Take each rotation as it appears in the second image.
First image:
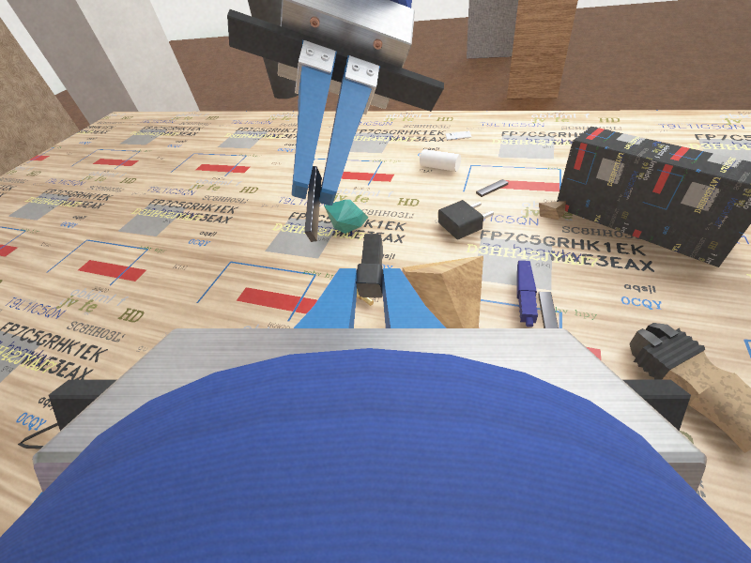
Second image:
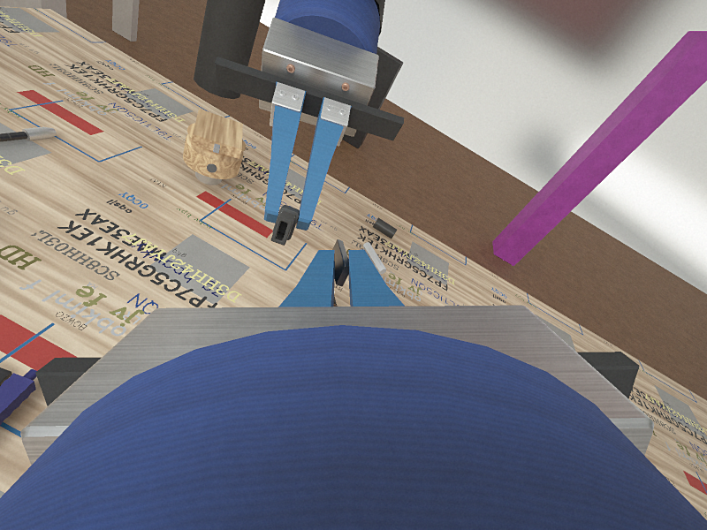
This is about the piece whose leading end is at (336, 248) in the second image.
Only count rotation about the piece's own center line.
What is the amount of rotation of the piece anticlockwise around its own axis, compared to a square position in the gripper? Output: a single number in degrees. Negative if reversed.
-26
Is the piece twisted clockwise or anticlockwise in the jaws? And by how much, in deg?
Clockwise, 26 degrees
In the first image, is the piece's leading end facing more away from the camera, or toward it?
Toward
